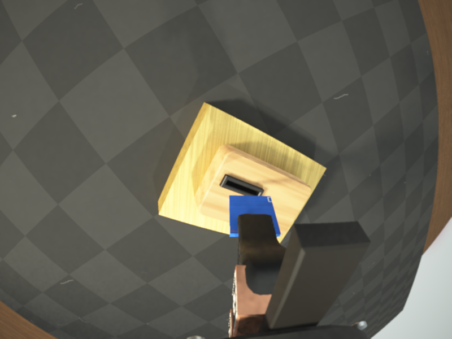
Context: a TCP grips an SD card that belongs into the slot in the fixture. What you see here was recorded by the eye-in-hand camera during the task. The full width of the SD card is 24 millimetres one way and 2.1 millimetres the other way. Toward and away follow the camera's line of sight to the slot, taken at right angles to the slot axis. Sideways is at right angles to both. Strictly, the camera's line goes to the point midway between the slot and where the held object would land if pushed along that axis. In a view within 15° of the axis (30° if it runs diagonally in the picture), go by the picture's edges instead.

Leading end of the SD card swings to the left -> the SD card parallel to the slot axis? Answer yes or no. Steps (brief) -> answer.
Leading end at (249, 196)
10 mm back along its center line: (251, 207)
If it were straight, that would be at (256, 205)
The difference has a component of 5.3 px to the left
At about 1.85 px/mm, that's 5.3 / 1.85 = 2.9 mm
Its back end leans asin(2.9 / 10) = 17° that way, so its leading end points to the right
Final answer: Yes
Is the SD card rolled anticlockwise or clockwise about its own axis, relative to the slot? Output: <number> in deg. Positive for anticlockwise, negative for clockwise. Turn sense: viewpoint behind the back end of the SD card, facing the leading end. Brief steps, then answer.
Across its leading end, its midline runs from (229, 196) to (270, 197)
Matched to the slot, that would run from (231, 188) to (266, 204)
So it's rolled about 27° anticlockwise
Final answer: 27
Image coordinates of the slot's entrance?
(243, 189)
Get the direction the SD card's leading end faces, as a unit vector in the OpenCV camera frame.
[0.00, -0.47, 0.89]
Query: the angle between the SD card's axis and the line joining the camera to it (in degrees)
35°
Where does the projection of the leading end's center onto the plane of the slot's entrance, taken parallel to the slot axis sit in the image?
(241, 187)
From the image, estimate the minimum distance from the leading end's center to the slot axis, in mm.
2.0 mm
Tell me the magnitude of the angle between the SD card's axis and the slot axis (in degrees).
17°
